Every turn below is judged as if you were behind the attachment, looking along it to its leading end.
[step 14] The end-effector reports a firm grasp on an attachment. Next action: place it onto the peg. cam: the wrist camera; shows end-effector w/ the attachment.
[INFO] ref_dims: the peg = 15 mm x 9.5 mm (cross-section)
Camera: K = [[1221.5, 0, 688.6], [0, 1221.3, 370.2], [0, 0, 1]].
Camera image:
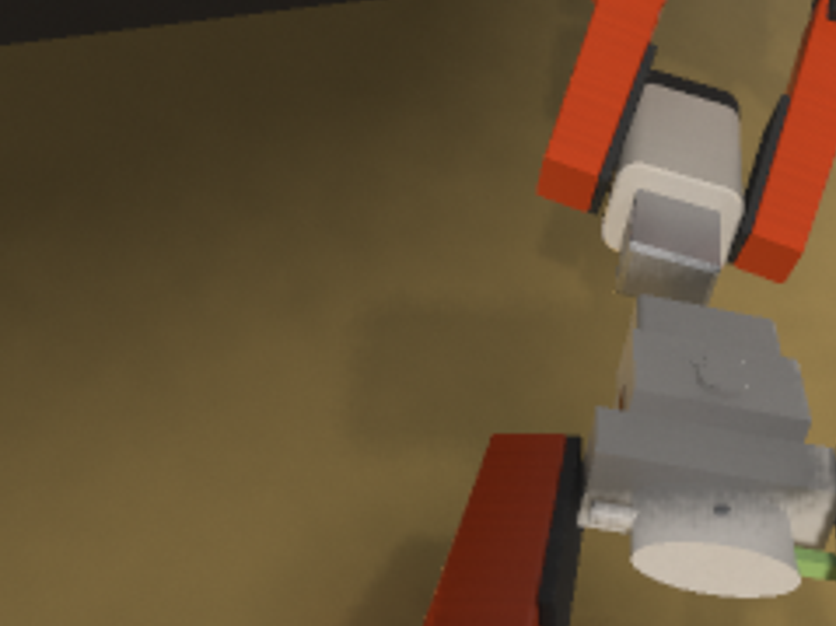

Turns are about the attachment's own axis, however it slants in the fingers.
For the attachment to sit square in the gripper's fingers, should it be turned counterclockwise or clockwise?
Counterclockwise
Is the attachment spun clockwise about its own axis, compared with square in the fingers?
Yes
